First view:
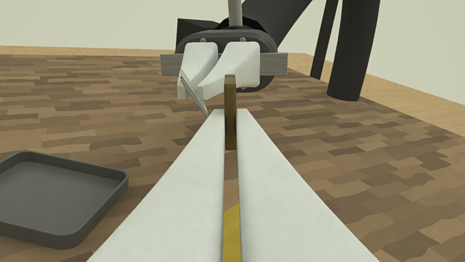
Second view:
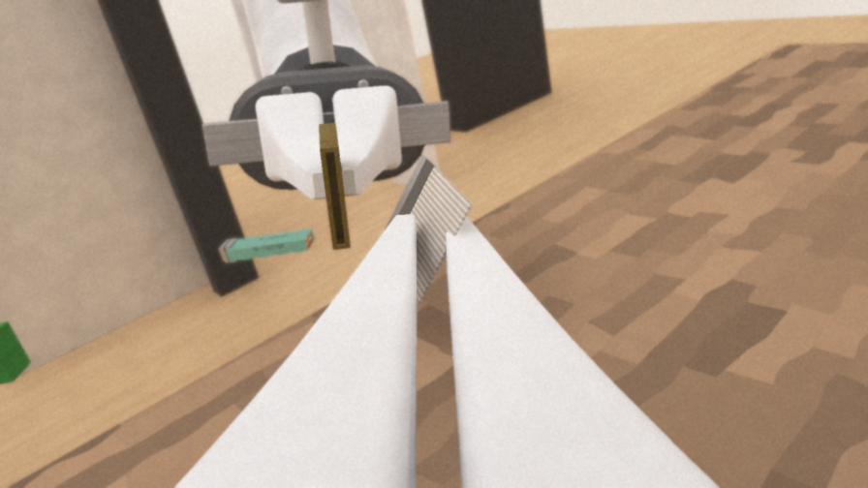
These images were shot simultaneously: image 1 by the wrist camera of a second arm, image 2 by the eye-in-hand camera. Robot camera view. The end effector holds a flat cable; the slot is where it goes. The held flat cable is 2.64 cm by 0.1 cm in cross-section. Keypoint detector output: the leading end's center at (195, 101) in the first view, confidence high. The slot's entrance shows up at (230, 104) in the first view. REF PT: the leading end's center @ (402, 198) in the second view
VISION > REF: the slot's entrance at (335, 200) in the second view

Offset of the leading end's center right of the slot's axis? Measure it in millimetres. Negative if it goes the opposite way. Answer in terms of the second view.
+17.9

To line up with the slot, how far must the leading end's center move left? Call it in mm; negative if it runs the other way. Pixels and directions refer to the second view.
+17.9

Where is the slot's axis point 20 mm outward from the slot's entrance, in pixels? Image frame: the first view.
(230, 95)

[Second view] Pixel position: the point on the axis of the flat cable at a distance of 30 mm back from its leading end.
(436, 244)

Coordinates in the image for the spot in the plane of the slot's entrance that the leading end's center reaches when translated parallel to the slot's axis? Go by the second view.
(399, 191)

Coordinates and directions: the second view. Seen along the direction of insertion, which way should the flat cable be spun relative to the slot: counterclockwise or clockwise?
It should be spun counterclockwise.

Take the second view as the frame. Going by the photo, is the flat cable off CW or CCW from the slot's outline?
It's off 31° CW.

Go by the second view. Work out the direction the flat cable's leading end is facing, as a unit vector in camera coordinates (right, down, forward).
[-0.30, -0.41, 0.86]

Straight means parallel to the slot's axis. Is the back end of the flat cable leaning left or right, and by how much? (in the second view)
Right, 8°

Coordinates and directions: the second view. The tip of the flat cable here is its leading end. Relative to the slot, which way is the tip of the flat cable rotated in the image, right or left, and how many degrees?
Left, 8 degrees

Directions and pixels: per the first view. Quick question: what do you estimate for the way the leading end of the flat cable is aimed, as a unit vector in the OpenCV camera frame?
[0.14, 0.33, -0.93]

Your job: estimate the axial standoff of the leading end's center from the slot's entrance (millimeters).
4.8 mm

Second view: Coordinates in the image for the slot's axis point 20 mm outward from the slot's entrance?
(338, 232)

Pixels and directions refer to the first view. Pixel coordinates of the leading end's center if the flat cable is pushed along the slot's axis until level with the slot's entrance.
(194, 103)

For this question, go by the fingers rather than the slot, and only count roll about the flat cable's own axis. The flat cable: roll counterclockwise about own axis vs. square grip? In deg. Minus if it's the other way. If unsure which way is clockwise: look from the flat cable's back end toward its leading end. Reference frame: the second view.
-30
